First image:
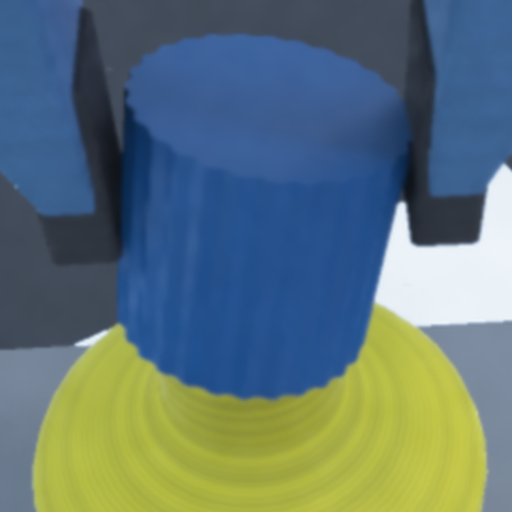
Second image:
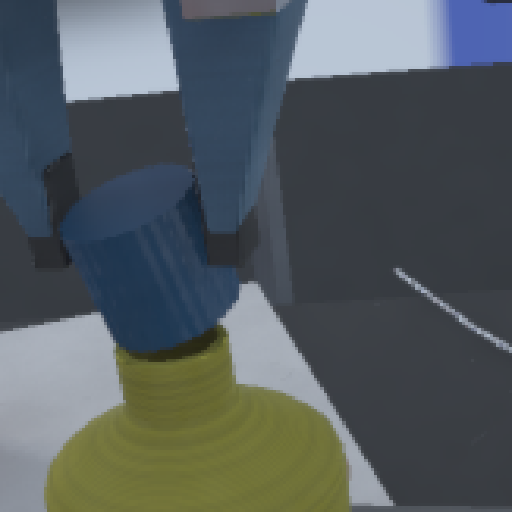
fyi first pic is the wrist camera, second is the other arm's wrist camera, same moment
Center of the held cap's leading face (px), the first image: (243, 315)
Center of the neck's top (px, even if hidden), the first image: (244, 307)
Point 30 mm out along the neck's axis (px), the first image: (224, 112)
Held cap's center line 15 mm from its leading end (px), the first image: (257, 208)
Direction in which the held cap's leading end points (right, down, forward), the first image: [-0.15, 0.67, 0.73]
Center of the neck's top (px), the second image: (170, 339)
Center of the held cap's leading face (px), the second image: (175, 308)
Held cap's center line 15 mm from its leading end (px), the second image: (148, 251)
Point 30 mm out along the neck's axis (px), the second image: (148, 208)
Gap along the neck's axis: 5 mm
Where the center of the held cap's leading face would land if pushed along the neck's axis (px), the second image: (178, 328)
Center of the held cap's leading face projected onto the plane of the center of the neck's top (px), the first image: (245, 341)

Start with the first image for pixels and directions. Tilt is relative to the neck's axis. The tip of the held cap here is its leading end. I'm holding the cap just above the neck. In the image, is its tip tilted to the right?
No

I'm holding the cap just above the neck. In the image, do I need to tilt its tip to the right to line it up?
Yes

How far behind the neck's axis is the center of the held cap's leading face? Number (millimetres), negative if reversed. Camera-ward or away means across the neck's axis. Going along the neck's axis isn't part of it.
-6

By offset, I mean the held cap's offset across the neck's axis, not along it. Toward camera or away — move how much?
6 mm away from the camera.

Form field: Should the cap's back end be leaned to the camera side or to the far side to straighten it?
The back end should be leaned 10° to the camera side.

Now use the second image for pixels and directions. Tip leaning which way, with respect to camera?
Away from the camera.

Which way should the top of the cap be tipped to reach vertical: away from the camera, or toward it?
away
